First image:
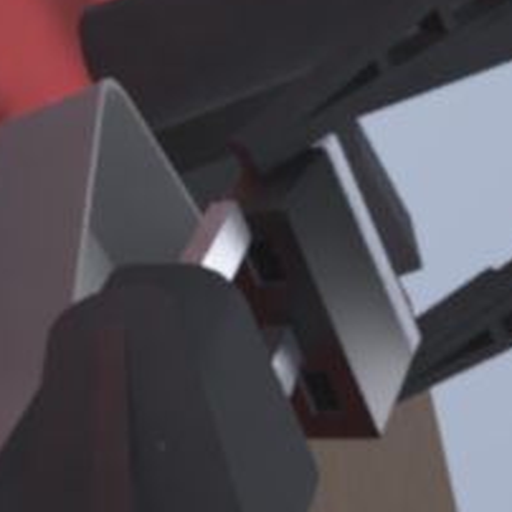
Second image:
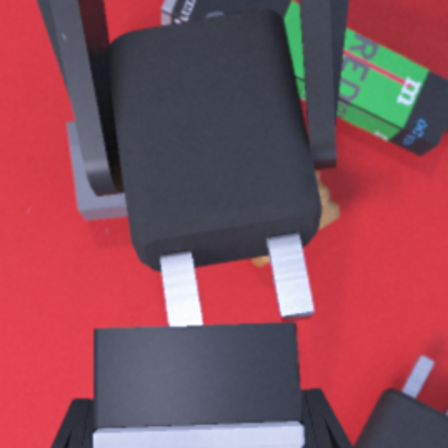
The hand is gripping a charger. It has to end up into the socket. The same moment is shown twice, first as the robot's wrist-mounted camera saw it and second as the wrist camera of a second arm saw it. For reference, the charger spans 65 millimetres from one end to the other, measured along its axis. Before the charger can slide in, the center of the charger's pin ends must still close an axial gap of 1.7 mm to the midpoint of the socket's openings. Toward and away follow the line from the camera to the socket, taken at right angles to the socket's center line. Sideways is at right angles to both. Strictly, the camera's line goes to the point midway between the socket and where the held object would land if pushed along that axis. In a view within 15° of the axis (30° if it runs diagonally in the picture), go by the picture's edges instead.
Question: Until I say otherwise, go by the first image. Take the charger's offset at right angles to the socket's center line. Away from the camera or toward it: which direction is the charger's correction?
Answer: Away from the camera.
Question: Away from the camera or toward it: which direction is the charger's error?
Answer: Toward the camera.
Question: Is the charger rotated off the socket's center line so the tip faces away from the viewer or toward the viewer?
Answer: Toward
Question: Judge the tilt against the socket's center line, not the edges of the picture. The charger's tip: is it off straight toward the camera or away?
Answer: Toward, by 4°.
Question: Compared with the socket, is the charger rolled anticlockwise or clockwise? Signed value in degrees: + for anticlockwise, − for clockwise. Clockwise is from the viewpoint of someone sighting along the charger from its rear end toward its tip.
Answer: -5
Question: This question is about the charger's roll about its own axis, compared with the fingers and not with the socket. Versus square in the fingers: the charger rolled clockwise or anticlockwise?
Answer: Anticlockwise
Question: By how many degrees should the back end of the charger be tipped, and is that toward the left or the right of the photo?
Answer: 5°, toward the left.
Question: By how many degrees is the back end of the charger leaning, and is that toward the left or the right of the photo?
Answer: 5°, toward the right.
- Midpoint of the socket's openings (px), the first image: (292, 328)
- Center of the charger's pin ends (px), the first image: (259, 279)
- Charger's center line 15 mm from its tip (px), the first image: (224, 354)
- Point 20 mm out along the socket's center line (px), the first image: (241, 420)
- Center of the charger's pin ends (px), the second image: (242, 327)
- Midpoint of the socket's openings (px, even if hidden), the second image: (195, 336)
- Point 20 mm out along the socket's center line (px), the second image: (192, 241)
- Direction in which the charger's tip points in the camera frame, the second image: [0.15, 0.97, -0.21]
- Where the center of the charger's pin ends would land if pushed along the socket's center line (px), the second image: (243, 335)
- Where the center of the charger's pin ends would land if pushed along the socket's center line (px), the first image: (263, 273)
